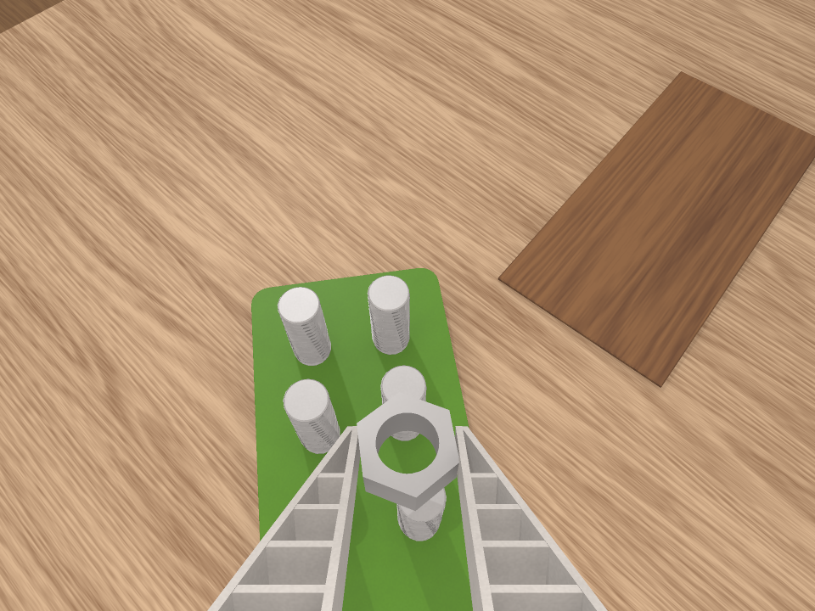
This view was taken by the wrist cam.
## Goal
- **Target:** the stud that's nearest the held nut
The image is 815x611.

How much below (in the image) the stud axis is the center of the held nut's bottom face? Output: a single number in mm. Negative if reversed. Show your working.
Leading end at [407, 459], stud at [421, 495]
Gap along the axis ≈ 22.9 mm
Pushed straight on, it lands at [407, 478]
Its miss has a component of 17.5 px up in the image
Scale that way ≈ 3.22 px/mm
Offset = 17.5 / 3.22 = 5.4 mm
Final answer: -5.4

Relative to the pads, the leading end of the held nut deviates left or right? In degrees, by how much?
0°
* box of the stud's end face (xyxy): [398, 472, 444, 519]
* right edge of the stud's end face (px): [444, 495]
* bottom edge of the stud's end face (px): [421, 519]
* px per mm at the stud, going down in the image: 3.3
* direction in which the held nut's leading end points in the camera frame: [0.00, 0.54, 0.84]
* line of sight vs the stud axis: 12°
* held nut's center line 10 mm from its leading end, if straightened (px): [407, 449]
